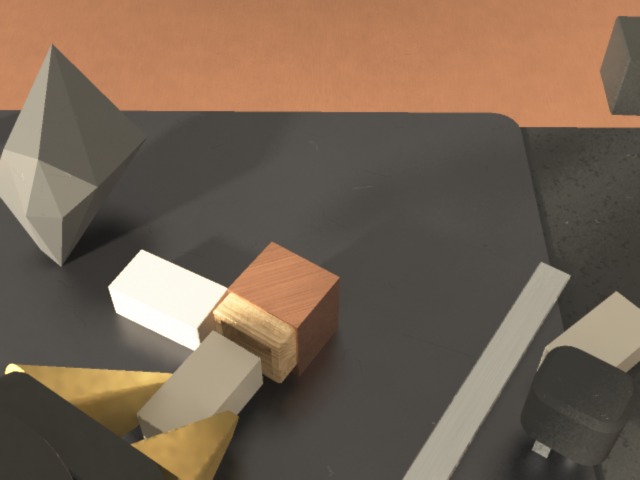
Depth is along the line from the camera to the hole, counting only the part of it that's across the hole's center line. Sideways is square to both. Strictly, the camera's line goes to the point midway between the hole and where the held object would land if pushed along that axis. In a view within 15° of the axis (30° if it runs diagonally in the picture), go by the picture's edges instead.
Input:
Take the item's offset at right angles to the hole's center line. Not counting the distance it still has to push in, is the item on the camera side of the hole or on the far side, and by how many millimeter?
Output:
On the far side, 4.8 mm.
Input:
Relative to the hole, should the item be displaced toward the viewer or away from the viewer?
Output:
Toward the viewer
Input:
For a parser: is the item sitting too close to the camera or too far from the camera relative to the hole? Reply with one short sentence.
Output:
It is too far from the camera.
